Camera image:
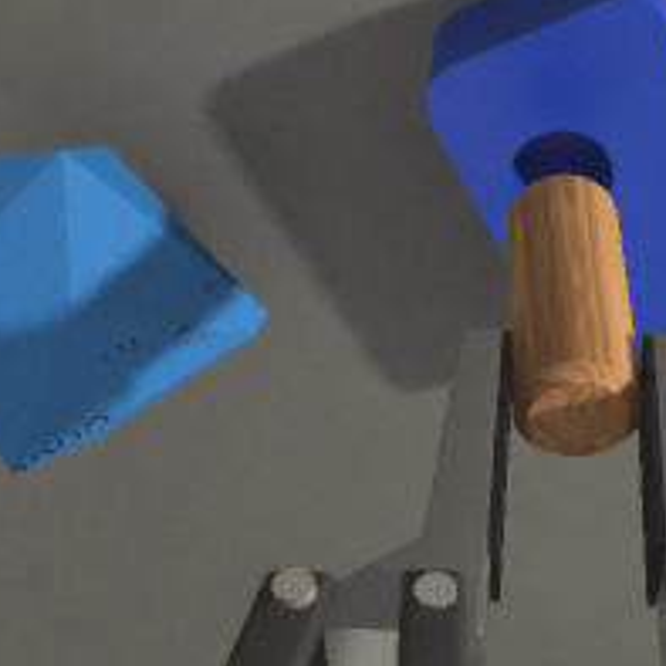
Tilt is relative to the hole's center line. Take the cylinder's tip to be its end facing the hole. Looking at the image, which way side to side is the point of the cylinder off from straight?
Left
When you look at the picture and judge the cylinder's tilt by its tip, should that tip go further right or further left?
The tip should go further right.
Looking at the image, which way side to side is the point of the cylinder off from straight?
Left
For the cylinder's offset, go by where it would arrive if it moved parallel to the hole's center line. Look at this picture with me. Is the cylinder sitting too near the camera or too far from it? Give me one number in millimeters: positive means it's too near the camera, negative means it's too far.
+4.4 mm
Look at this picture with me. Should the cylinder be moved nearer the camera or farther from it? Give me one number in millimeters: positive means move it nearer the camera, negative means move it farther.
-4.4 mm
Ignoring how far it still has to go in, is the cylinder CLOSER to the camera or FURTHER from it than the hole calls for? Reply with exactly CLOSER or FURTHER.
CLOSER
